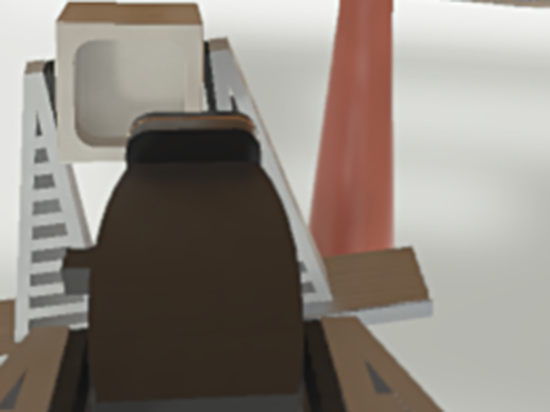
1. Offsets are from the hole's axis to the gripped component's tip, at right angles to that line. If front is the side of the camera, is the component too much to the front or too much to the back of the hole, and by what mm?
Too much to the back, 5 mm.
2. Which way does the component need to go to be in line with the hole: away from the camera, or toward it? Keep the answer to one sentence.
It needs to go toward the camera.
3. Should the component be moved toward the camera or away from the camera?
toward the camera
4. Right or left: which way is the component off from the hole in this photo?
It's off to the right.
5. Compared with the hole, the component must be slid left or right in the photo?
Left
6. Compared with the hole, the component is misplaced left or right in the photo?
Right
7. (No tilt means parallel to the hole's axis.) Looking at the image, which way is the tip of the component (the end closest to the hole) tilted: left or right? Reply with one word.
right
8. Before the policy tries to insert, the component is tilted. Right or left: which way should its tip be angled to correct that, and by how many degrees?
Left, 2 degrees
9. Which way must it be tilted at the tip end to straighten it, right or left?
left
